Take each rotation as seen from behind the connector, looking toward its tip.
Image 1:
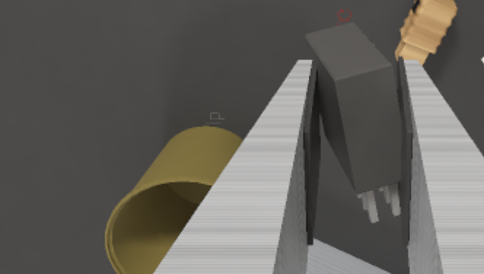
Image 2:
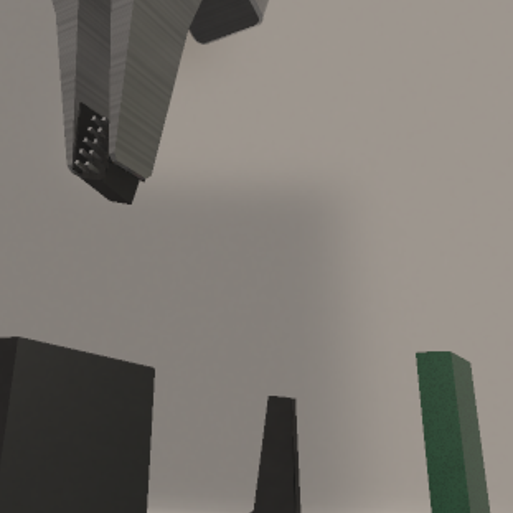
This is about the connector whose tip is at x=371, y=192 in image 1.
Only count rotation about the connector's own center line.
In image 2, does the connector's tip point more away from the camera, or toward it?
Toward
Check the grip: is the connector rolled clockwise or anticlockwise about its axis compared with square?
Anticlockwise
